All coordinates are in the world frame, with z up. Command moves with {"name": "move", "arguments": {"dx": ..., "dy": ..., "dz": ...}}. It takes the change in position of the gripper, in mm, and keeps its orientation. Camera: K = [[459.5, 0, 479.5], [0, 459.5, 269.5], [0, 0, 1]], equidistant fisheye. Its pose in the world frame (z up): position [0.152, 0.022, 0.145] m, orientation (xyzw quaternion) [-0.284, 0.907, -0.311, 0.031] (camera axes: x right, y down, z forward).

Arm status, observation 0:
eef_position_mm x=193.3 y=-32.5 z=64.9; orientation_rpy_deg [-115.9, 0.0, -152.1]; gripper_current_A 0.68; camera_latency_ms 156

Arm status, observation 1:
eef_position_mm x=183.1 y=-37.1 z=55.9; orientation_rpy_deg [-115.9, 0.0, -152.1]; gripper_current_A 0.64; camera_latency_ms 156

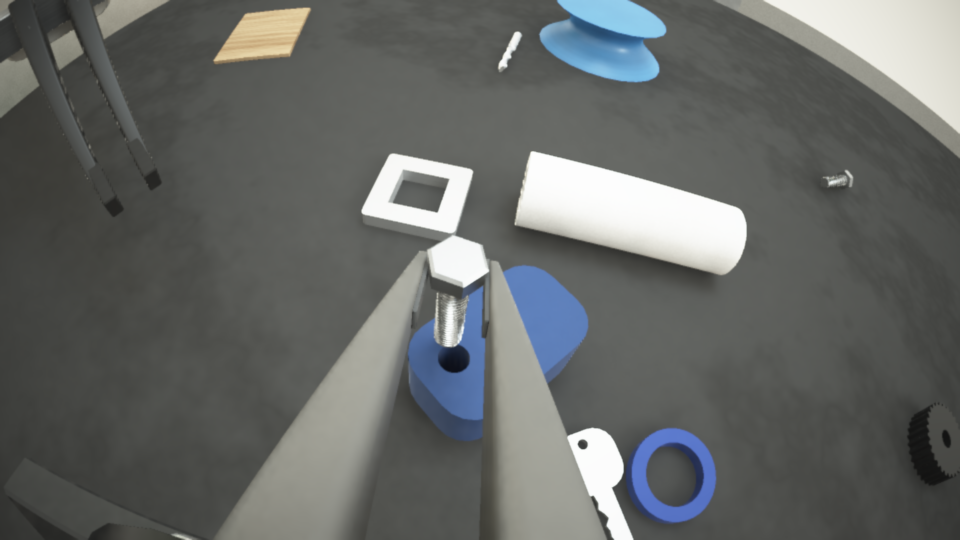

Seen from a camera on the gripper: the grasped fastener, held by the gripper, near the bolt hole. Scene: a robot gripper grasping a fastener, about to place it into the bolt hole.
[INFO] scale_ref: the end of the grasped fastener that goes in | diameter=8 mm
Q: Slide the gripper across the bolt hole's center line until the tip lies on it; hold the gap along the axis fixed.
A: {"name": "move", "arguments": {"dx": -4.4, "dy": 2.7, "dz": 0.0}}
